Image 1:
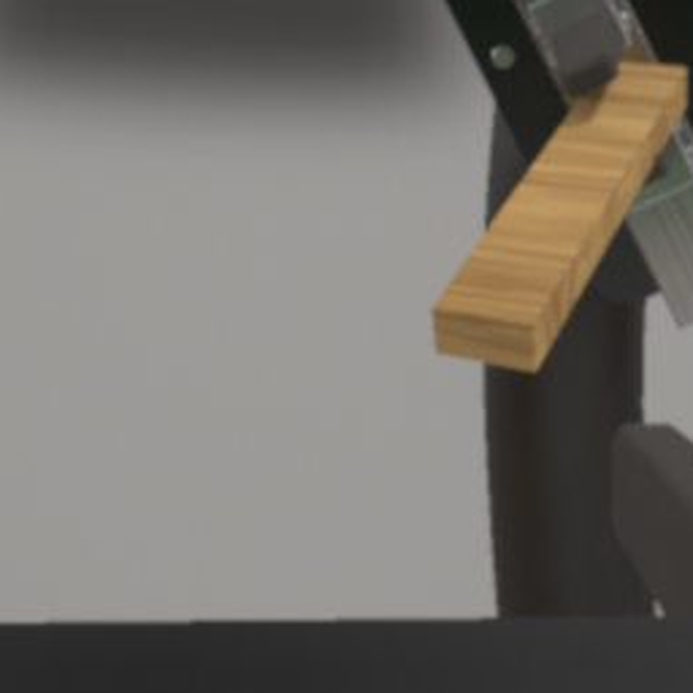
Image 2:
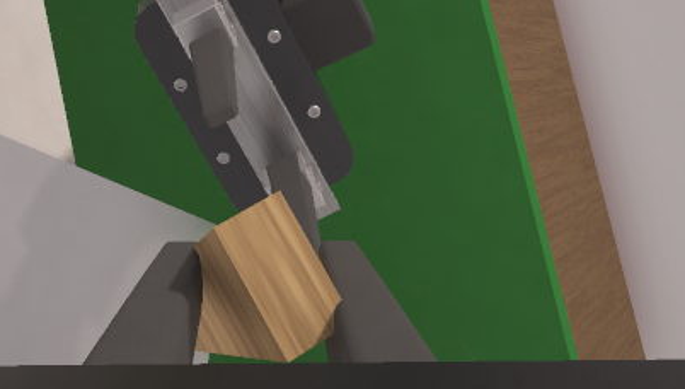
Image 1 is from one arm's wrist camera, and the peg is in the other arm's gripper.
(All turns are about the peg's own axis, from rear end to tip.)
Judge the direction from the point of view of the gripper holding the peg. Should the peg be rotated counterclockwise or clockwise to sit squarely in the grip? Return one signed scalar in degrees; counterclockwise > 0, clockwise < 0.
-30
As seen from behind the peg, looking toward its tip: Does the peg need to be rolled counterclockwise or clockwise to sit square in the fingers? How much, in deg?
clockwise, 30°
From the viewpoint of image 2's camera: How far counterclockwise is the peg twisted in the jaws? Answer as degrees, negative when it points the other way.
30
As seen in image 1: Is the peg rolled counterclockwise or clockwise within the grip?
clockwise
